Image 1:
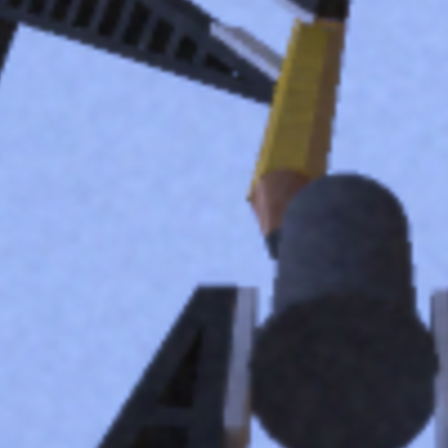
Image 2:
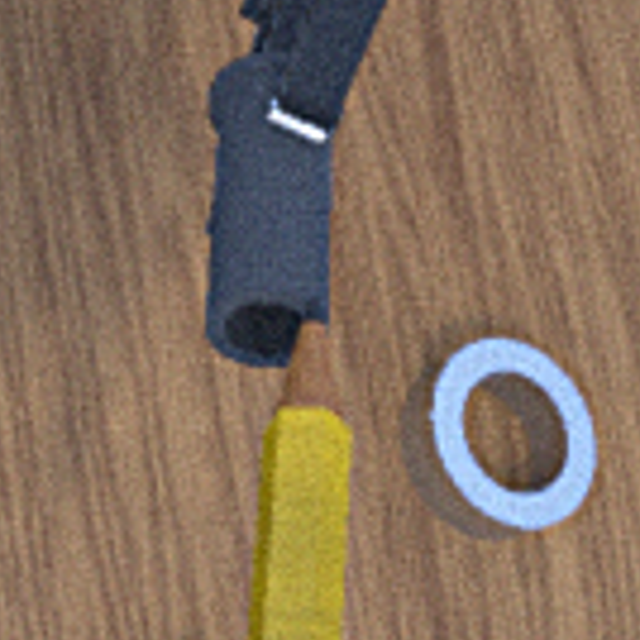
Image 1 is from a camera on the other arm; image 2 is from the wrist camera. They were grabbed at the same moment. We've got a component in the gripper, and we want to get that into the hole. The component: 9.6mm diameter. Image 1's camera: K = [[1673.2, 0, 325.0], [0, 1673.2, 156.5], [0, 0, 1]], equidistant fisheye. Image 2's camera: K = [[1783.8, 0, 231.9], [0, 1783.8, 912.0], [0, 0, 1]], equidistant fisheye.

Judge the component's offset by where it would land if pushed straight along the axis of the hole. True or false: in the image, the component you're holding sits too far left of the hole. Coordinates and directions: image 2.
False

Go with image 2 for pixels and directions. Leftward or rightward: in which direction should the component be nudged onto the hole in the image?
Leftward

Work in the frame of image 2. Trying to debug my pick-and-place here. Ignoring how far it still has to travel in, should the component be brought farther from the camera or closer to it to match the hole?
Farther

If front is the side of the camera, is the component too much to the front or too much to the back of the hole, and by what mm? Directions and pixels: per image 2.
Too much to the front, 6.4 mm.

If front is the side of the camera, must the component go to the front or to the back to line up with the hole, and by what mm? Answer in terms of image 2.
To the back, 6.4 mm.

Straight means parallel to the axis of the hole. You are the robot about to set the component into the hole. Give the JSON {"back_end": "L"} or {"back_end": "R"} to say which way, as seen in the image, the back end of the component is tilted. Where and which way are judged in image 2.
{"back_end": "L"}

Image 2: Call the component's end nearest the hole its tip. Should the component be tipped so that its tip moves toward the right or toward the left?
Its tip should move toward the left.
